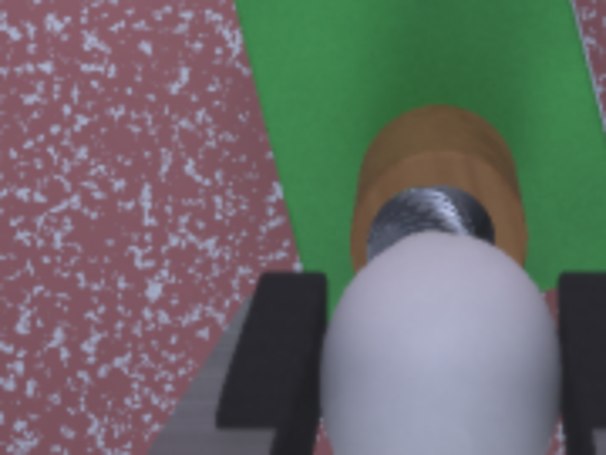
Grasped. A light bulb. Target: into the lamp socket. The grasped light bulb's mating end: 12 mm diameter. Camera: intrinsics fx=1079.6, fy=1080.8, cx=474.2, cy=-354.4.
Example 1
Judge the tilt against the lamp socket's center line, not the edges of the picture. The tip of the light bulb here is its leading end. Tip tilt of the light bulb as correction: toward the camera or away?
As correction, the tip should be tilted 4° toward the camera.
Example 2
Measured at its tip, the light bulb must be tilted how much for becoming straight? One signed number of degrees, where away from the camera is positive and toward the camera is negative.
-4°
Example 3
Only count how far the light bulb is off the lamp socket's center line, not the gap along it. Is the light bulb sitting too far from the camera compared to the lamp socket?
No
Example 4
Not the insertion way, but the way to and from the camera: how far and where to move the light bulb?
5.5 mm farther from the camera
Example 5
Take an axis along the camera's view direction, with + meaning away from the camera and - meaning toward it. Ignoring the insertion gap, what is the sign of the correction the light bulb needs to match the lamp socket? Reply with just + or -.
+
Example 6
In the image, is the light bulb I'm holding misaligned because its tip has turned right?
No
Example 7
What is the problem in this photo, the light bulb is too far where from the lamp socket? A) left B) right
A
